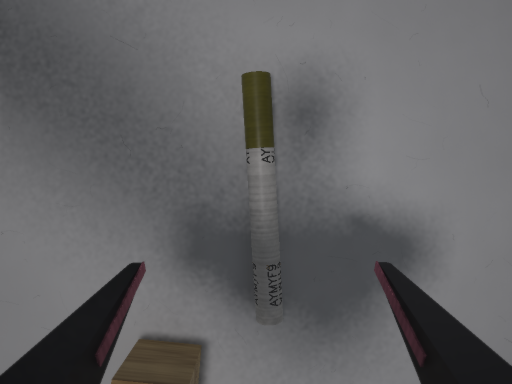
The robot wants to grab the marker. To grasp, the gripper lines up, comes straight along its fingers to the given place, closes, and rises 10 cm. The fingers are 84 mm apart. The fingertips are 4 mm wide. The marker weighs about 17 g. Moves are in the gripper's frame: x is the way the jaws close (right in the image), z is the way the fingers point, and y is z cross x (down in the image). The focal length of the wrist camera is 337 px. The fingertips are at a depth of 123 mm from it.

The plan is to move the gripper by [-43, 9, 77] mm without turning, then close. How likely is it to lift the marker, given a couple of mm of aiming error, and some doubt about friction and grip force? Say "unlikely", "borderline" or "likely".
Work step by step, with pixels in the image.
Open fingertips: [114, 196] and [257, 196]
Their height above the table: 3 mm
Way in: a finger hits the marker at [263, 210].
Answer: unlikely
